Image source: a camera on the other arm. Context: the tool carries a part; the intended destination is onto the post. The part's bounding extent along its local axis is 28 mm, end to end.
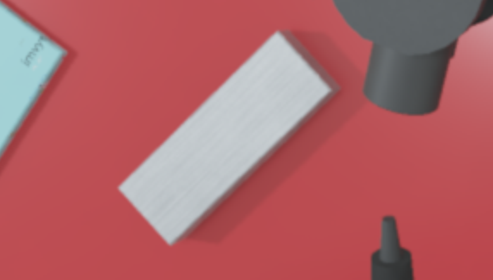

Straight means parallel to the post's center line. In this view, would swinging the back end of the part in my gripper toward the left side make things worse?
No

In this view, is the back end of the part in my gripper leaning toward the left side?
No

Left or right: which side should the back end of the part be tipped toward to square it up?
Left

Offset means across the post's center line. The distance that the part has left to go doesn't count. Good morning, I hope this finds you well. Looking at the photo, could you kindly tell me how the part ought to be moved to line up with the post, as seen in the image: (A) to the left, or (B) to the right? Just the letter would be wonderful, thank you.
A

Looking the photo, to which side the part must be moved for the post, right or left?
Left

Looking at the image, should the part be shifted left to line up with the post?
Yes

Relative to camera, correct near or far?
Far

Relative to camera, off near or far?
Near
